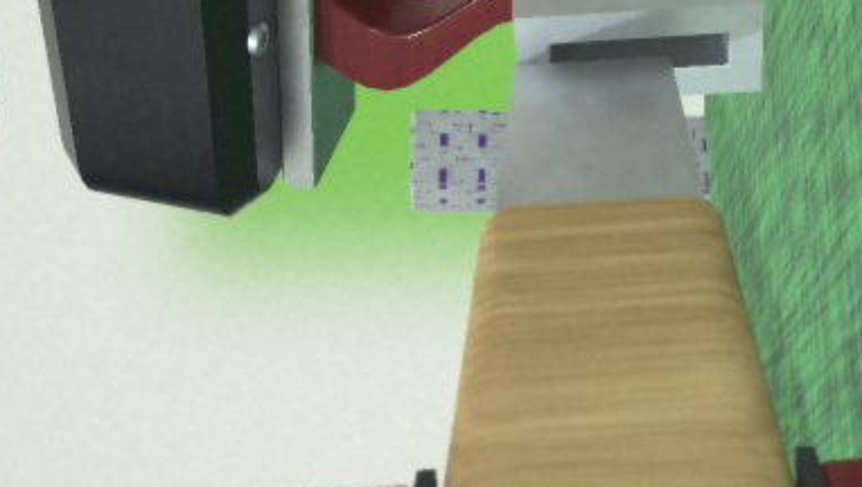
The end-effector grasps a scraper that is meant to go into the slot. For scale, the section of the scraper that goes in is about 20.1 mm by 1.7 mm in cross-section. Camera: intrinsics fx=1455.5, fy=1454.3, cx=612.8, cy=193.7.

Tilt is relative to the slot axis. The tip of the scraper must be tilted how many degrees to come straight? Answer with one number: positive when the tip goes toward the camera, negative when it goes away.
+18°
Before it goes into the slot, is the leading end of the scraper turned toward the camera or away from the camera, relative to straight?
away
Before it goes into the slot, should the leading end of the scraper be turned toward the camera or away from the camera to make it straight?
toward
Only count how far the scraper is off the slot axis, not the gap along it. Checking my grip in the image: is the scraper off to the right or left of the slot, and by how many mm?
Left, 6.3 mm
